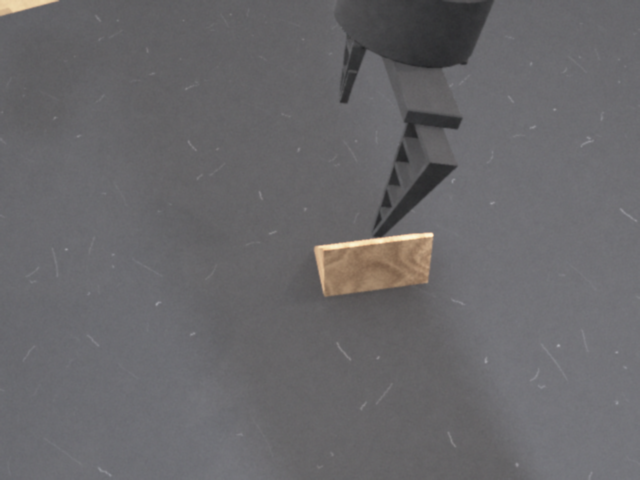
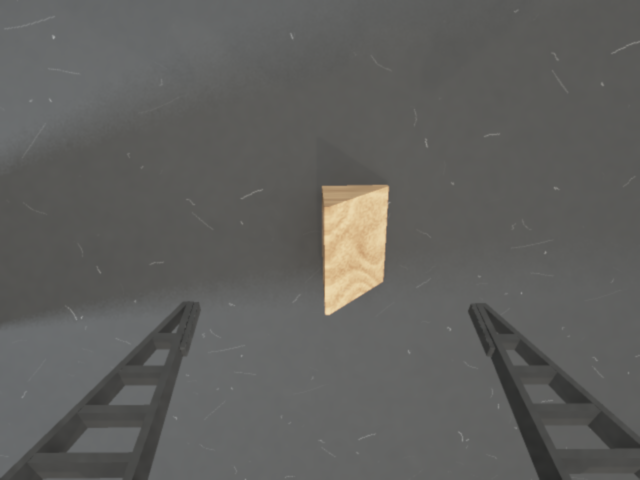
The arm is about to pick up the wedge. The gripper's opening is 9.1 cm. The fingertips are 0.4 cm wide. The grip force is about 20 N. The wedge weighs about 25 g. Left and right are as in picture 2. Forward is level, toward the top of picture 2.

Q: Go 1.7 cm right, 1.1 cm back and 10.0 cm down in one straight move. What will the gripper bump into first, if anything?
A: The table
